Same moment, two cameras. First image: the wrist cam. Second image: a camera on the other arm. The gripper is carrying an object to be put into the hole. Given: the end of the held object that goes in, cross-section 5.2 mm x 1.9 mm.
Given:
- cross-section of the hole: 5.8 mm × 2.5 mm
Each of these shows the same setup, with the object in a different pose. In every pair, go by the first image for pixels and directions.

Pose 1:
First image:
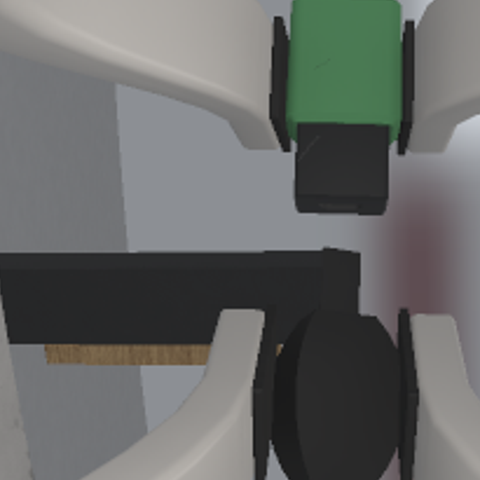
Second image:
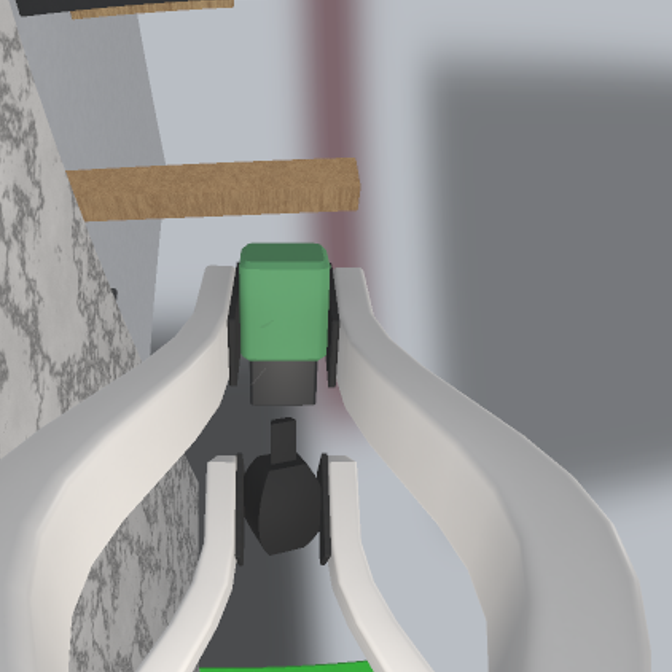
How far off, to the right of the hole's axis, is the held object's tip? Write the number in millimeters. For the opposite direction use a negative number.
0.0

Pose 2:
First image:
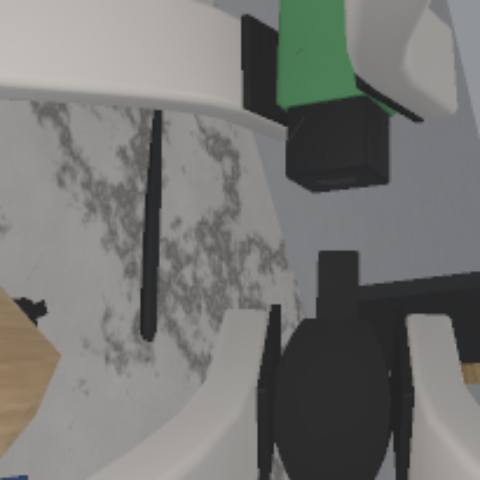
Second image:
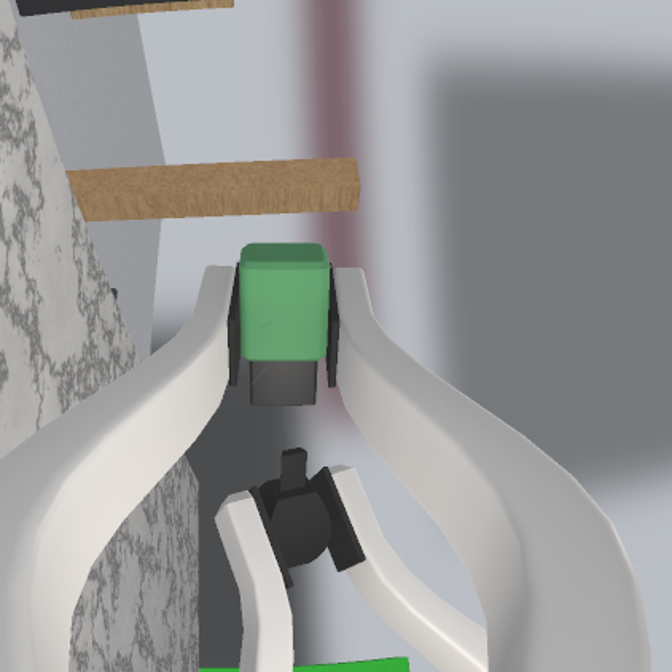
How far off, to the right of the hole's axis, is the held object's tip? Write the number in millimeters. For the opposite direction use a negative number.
+0.2

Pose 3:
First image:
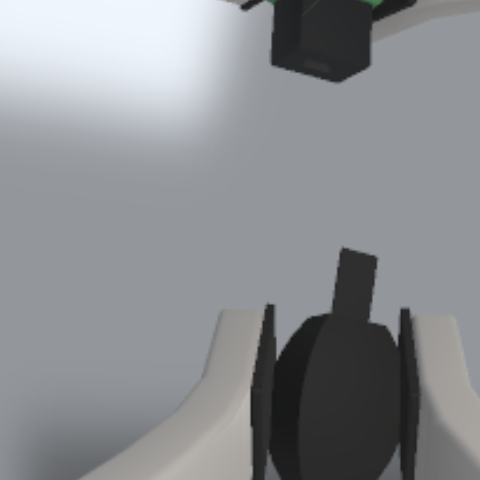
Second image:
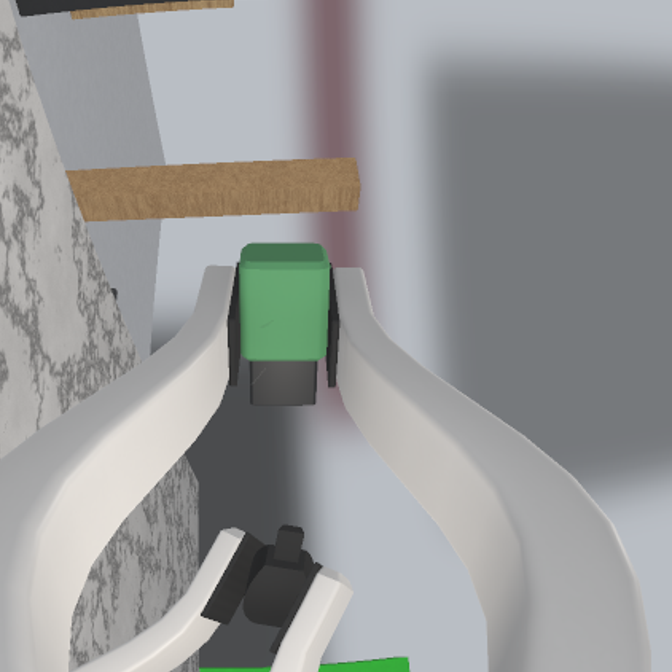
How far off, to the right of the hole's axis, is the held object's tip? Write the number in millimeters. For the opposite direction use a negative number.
+5.9

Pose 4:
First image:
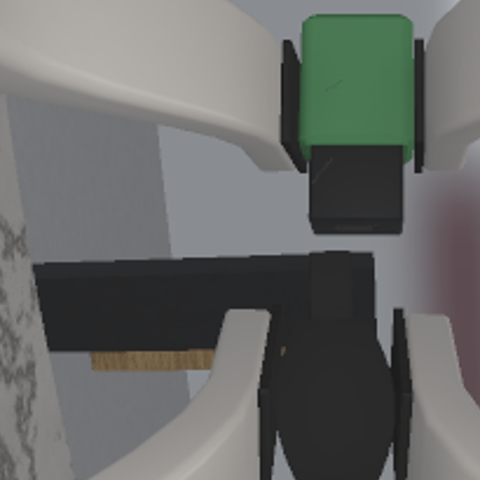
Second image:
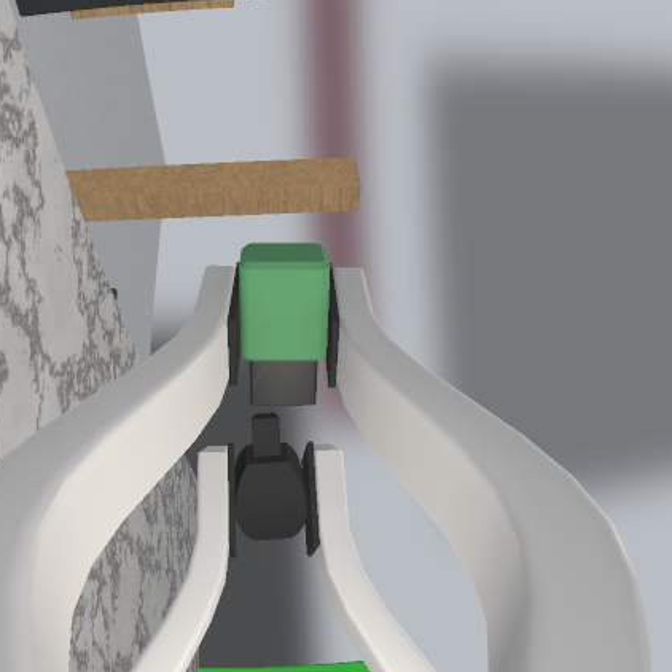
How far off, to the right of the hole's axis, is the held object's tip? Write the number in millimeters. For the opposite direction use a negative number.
-3.4

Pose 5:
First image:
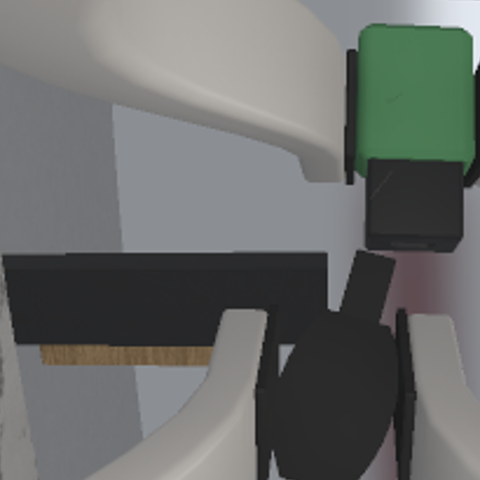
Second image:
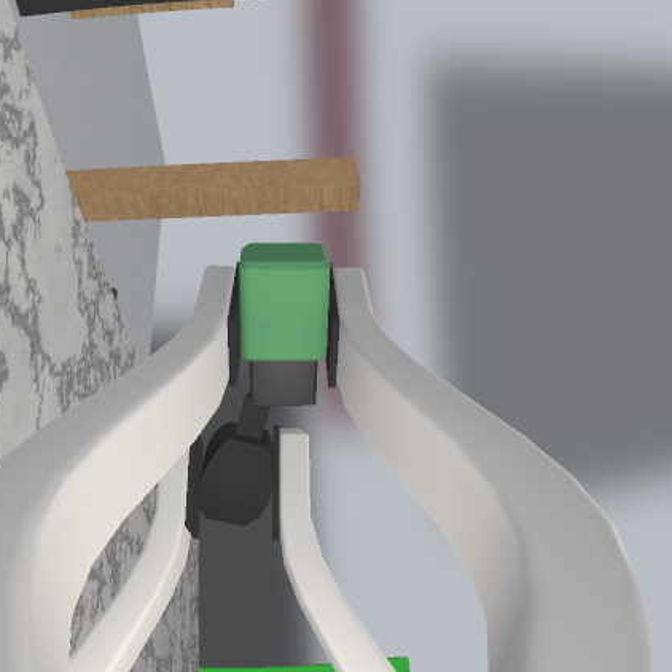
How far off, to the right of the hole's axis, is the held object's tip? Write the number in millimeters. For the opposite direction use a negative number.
-4.5
